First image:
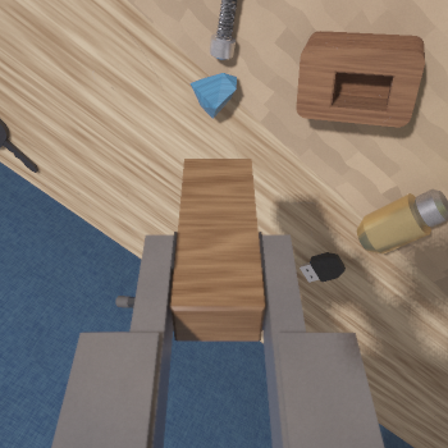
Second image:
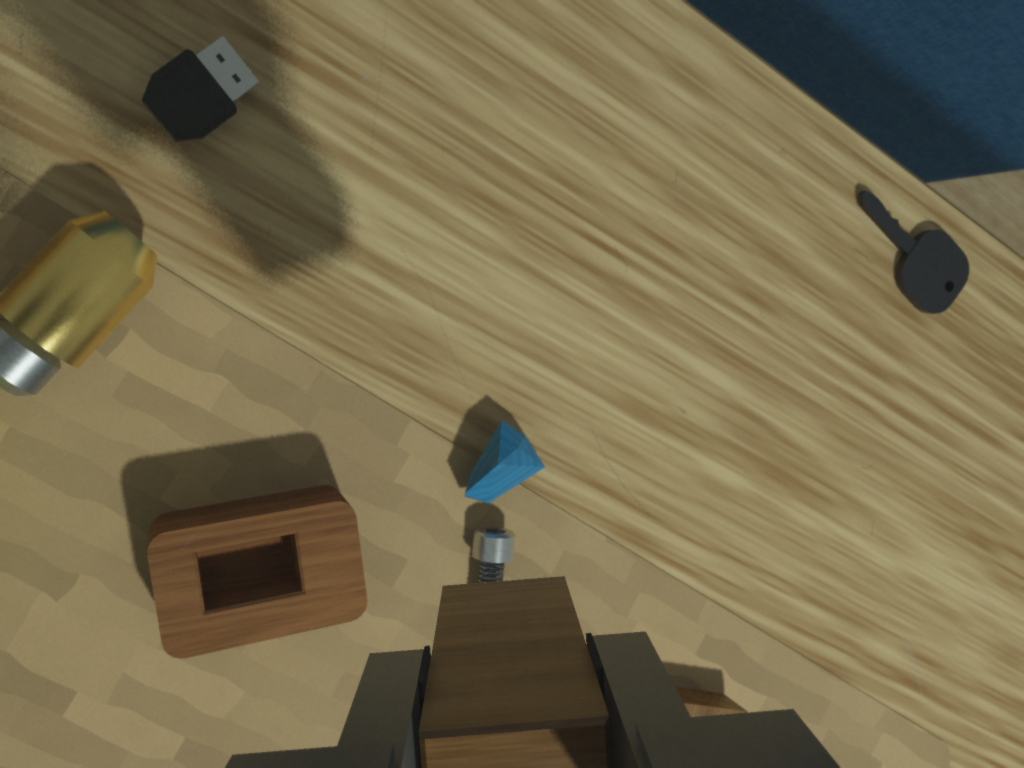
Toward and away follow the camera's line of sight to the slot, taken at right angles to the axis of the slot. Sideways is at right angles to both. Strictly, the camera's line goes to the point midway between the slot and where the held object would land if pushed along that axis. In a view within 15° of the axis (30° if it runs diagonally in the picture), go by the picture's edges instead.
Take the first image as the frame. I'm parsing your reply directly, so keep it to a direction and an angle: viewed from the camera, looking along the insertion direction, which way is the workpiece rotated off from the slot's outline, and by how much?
clockwise 3°

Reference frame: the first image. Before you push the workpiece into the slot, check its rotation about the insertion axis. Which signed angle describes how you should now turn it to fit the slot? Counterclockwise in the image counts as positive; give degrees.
+3°

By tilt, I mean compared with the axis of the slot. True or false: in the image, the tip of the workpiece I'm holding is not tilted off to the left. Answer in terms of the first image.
False

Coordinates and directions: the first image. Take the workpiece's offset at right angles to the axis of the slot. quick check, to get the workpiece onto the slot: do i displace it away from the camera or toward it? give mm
toward the camera, 16.5 mm

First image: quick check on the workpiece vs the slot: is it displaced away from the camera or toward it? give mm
away from the camera, 16.5 mm

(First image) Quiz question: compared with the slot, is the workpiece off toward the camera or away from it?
Away from it

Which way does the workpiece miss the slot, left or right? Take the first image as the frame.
left

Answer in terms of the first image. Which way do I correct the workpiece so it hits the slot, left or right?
right
